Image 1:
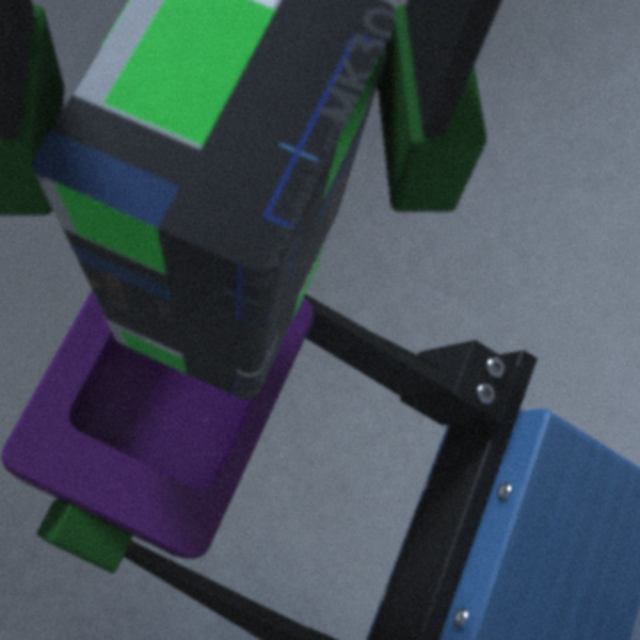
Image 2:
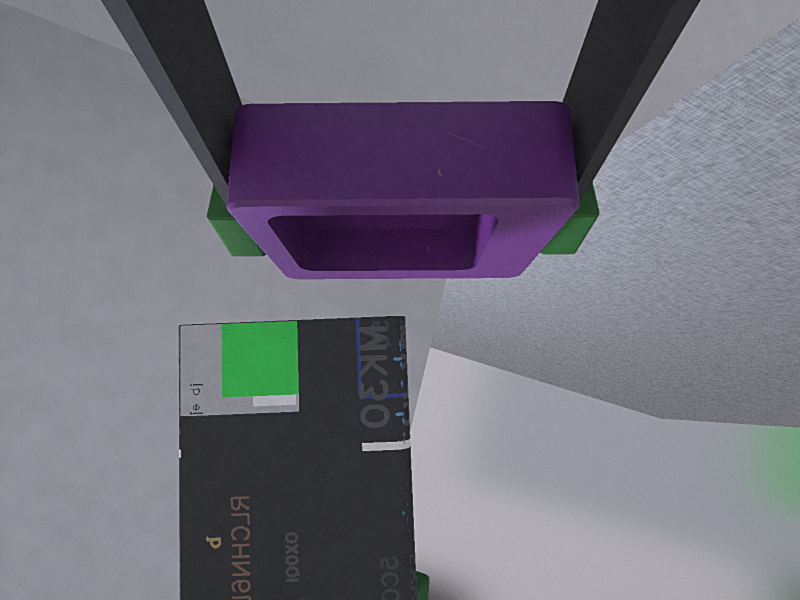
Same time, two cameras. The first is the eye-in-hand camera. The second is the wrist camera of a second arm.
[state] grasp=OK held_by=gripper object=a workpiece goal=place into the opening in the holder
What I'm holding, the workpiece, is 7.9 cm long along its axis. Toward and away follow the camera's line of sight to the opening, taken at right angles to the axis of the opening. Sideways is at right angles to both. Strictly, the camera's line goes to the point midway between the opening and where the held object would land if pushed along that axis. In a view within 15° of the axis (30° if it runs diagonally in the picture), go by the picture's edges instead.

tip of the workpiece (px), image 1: [224, 283]
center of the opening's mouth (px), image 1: [181, 369]
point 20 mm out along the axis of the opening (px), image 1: [191, 350]
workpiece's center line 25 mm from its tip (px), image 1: [223, 241]
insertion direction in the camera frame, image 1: [-0.18, 0.27, 0.95]
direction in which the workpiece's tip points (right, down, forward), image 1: [-0.02, 0.31, 0.95]
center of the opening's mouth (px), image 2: [385, 247]
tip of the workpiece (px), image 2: [307, 323]
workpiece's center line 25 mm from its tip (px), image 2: [310, 437]
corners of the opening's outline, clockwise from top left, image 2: [262, 215], [502, 214], [474, 270], [302, 271]
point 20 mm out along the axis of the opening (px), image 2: [385, 332]
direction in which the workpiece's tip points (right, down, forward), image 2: [-0.04, -1.00, 0.08]
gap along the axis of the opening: 18 mm
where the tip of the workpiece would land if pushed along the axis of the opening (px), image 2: [310, 248]
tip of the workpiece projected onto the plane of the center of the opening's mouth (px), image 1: [213, 305]
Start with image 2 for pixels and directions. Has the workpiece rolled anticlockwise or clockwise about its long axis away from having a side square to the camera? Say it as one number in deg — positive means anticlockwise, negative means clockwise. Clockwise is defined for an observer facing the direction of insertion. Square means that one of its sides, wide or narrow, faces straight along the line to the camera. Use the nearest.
11
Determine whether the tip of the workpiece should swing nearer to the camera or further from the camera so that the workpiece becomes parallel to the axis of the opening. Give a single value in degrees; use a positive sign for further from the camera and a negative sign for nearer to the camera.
8
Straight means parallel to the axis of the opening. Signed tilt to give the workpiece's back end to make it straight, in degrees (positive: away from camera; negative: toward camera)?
-8°
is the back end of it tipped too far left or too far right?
right
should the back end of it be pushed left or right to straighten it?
left
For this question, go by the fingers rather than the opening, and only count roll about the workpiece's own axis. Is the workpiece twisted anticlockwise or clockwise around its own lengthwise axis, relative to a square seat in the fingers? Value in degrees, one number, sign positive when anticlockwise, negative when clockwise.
-26
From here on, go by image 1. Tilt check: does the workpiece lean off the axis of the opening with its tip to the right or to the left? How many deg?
right, 9 degrees
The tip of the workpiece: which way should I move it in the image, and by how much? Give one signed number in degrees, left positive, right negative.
9°
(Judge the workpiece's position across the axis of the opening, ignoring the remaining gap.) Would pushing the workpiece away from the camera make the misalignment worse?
Yes
